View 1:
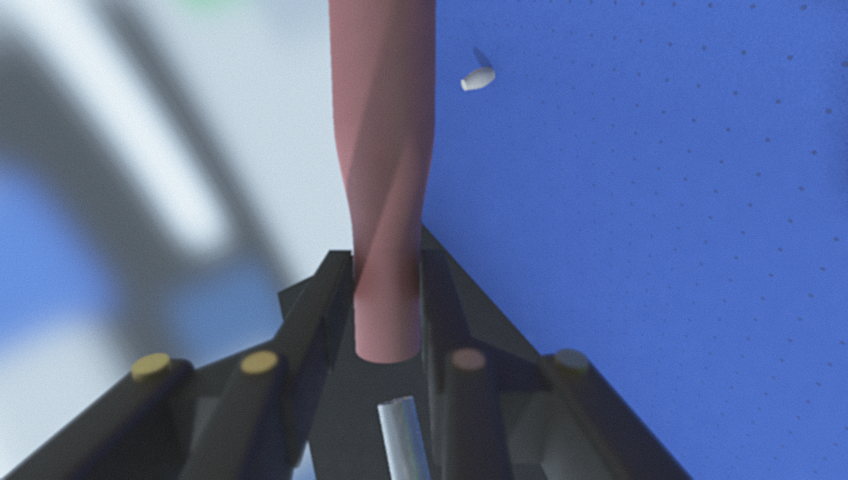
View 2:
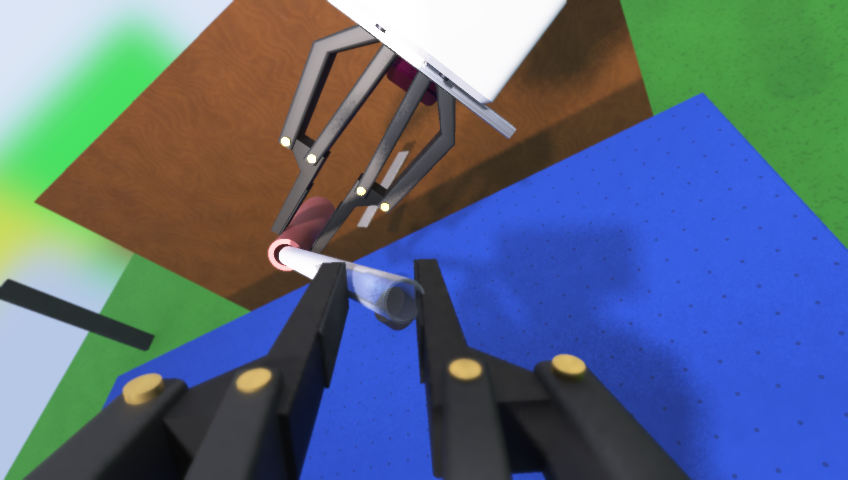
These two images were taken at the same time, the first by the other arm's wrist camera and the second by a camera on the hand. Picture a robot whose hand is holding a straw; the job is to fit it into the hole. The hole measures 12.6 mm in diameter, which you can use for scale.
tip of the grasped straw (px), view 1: (395, 400)
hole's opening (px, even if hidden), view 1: (388, 347)
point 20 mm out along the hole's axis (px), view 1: (389, 411)
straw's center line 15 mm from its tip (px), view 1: (407, 459)
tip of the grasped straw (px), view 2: (289, 255)
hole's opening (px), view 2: (285, 254)
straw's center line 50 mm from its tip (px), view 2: (311, 264)
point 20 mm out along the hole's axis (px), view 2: (274, 268)
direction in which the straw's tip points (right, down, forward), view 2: [-0.47, -0.04, 0.88]
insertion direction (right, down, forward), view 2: [-0.06, -0.30, 0.95]
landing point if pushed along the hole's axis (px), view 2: (295, 247)
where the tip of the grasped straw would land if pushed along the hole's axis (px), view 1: (395, 358)
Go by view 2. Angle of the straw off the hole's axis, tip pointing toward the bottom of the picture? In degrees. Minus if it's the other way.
13.4
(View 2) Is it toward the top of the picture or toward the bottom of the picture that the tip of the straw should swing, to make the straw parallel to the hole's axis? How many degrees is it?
up, 13.4°
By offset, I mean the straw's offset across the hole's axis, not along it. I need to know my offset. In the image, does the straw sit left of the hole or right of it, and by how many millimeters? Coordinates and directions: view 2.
Right of it, 5 mm
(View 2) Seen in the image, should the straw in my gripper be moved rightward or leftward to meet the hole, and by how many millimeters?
Leftward, 5 mm
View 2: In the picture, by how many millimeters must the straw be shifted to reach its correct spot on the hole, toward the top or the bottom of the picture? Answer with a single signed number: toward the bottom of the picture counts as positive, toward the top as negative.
+4 mm
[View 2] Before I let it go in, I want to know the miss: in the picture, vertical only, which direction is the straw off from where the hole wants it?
Up
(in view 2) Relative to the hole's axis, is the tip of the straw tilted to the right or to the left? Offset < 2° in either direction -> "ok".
left
